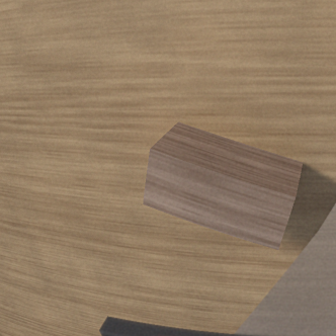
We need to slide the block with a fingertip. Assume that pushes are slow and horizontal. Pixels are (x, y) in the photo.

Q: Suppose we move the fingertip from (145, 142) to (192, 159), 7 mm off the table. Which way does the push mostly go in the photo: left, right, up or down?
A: right

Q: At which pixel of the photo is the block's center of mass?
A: (224, 183)

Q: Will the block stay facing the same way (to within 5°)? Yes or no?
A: Yes
